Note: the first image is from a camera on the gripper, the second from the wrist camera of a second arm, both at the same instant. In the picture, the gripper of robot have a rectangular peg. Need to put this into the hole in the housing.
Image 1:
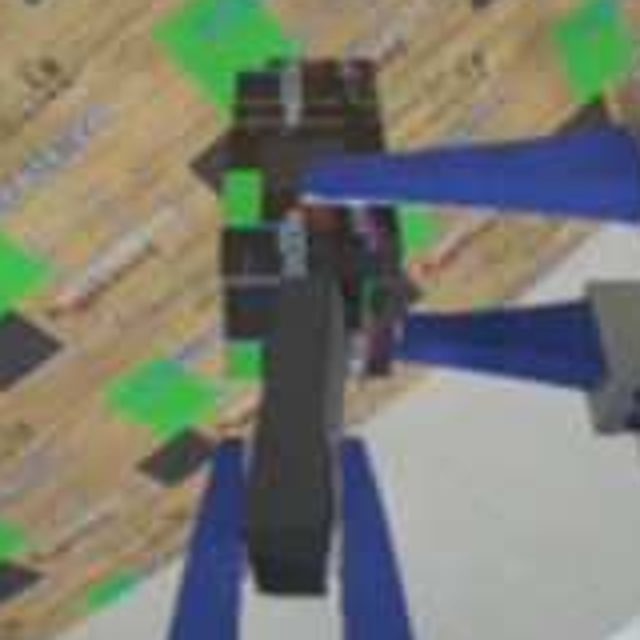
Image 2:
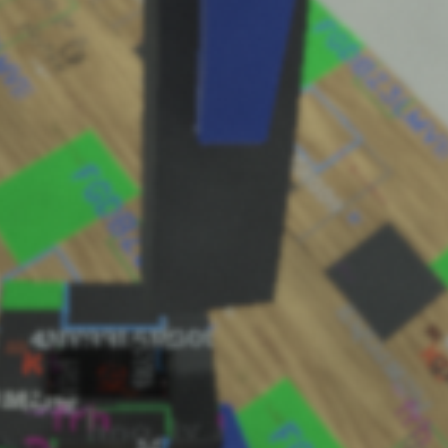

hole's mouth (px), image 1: [325, 316]
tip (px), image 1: [315, 315]
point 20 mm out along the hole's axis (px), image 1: [328, 397]
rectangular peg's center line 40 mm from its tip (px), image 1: [289, 520]
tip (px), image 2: [205, 289]
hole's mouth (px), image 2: [108, 367]
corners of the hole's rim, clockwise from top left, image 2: [48, 341], [167, 341], [171, 393], [45, 394]
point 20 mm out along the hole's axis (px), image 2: [108, 271]
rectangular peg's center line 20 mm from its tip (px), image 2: [215, 164]
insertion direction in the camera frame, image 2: [0.01, 0.85, 0.53]
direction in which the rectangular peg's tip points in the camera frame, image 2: [0.02, 0.90, 0.45]
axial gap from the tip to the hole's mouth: 14.1 mm
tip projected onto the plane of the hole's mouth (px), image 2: [197, 354]
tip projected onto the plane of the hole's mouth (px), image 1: [313, 260]
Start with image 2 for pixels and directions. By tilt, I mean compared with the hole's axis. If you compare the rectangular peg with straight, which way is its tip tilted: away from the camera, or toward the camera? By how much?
Toward the camera, 6 degrees
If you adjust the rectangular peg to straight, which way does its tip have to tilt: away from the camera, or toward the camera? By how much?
Away from the camera, 6 degrees
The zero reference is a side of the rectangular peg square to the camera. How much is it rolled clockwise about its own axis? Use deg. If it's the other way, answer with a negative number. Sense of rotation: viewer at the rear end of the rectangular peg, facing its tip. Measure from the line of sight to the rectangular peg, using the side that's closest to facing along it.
-16
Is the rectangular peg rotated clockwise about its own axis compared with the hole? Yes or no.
no
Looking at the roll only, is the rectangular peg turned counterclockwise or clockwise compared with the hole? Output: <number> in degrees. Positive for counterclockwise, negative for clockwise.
8
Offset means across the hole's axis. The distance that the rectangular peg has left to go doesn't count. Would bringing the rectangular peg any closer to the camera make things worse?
No
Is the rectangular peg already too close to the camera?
No
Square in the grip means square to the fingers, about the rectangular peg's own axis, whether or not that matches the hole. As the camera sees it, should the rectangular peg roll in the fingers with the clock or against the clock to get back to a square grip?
with the clock
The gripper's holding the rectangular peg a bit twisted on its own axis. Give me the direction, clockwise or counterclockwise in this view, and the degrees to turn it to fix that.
Clockwise, 8°
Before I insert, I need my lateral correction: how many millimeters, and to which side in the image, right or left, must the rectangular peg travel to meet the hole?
12.8 mm, left
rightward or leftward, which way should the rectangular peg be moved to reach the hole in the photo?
leftward
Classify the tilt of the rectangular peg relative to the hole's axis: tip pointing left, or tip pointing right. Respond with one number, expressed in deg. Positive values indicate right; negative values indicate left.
1
